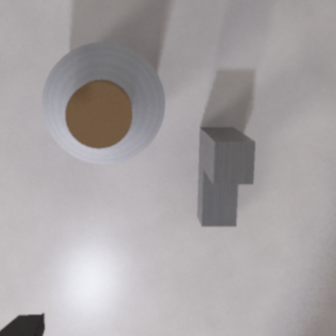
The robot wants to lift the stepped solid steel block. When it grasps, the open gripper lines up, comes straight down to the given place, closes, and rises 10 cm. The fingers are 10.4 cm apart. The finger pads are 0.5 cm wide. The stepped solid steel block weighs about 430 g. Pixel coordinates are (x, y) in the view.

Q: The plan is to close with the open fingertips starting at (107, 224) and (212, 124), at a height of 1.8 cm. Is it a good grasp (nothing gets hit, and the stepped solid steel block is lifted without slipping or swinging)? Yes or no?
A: No
